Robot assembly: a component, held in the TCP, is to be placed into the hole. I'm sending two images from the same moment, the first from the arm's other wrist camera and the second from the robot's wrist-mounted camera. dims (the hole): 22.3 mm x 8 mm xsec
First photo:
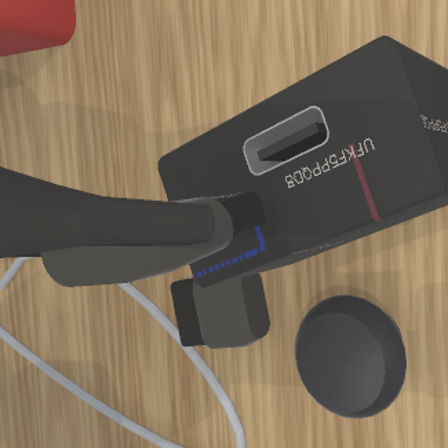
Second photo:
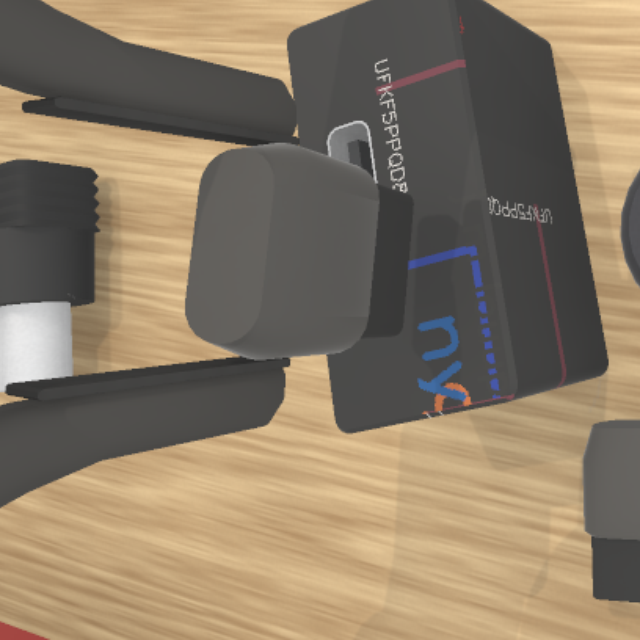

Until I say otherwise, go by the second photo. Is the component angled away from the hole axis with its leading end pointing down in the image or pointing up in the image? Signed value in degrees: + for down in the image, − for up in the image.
3
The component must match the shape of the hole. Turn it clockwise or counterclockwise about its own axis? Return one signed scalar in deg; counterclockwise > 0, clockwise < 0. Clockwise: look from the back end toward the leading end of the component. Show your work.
Across its leading end, its midline runs from (379, 336) to (392, 192)
Matched to the hole, that would run from (396, 335) to (376, 194)
So it's rolled about 14° clockwise
=> 14
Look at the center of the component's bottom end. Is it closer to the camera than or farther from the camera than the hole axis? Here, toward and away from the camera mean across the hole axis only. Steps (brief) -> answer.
The second photo: leading end at (386, 263), hole at (355, 189)
The first photo: leading end at (222, 212), hole at (284, 141)
Let g be the gap along the axis, d the offset away from the second photo's camera, and s the offset downward in the second photo
s ≈ 11.1 mm
In the second photo it looks -5.8 mm out along the axis: 0.69 g + 0.72 d - 0.04 s = -5.8
In the first photo it looks 16.3 mm across the axis (down is positive): -0.99 d + 0.13 s = 16.3
Solving: g = 7.9 mm, d = -15.0 mm
=> closer
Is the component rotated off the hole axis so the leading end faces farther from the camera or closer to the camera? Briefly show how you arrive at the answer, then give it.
If it were straight, the component would be seen about 41° from end-on
It's seen about 31° from end-on
Its back end leans 41 - 31 = 10° closer to the camera, so its leading end points farther from the camera
=> farther
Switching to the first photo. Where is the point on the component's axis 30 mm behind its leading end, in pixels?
(90, 259)
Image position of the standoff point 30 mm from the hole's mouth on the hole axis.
(164, 131)
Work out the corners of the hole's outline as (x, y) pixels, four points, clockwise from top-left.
(242, 143), (318, 104), (330, 139), (253, 176)
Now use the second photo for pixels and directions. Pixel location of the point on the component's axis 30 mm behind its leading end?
(231, 244)
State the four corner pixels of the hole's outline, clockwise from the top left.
(328, 132), (366, 120), (384, 249), (345, 260)
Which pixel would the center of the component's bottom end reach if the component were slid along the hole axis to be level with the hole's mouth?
(422, 265)
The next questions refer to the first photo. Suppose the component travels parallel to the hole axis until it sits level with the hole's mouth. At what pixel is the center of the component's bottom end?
(249, 209)
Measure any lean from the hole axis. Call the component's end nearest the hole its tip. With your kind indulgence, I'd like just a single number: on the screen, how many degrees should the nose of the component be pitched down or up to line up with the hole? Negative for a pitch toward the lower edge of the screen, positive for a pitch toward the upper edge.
-10°
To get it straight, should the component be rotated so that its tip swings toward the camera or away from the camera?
Toward the camera
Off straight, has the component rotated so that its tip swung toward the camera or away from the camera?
Away from the camera
